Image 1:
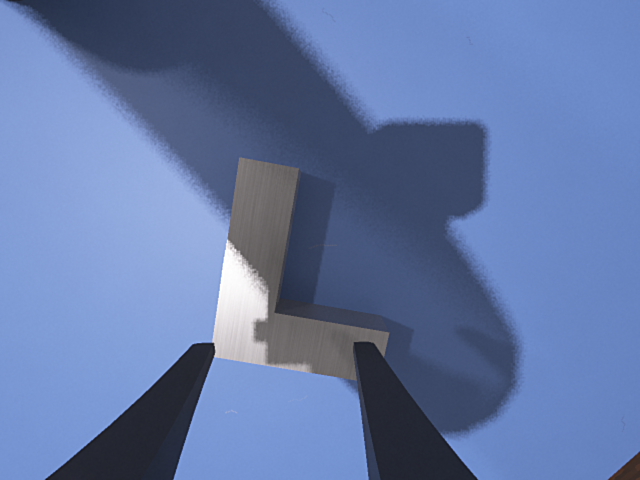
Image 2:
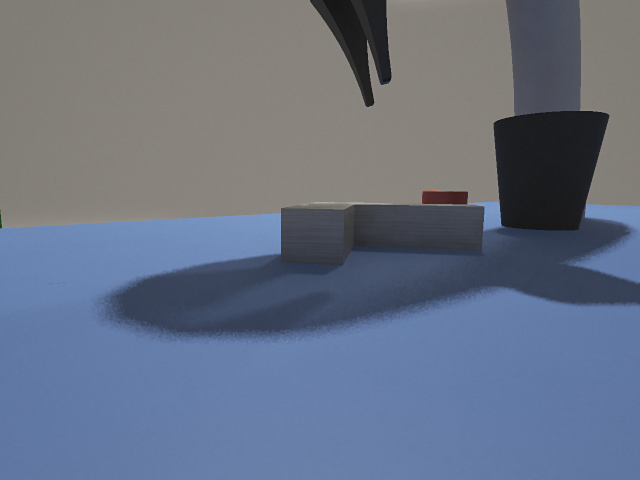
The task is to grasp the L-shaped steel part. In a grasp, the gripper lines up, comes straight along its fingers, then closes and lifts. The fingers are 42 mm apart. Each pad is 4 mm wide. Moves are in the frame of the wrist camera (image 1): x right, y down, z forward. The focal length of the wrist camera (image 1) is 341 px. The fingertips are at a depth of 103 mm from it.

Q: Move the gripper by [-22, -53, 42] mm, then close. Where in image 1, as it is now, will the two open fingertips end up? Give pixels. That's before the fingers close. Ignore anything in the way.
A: [194, 190] and [293, 190]

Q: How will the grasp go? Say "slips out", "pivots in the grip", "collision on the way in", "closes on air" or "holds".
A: closes on air

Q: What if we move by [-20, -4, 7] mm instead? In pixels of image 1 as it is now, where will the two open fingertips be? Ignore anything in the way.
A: [161, 327] and [290, 326]

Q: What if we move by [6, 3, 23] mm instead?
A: [250, 334] and [363, 334]
